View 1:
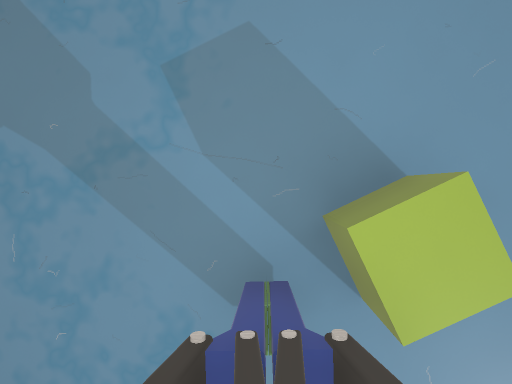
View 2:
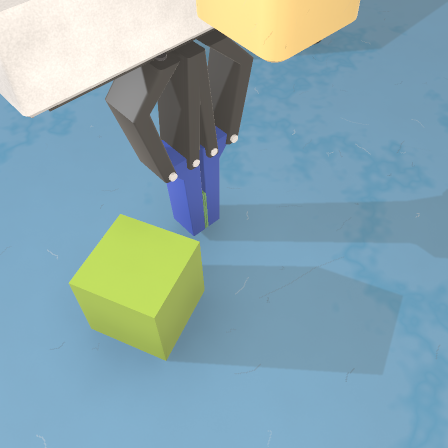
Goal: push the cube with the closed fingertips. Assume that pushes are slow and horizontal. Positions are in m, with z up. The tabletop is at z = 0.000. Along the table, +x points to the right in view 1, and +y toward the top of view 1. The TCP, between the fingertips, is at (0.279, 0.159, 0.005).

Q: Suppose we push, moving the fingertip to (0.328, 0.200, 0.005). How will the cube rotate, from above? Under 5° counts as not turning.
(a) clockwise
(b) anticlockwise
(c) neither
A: a
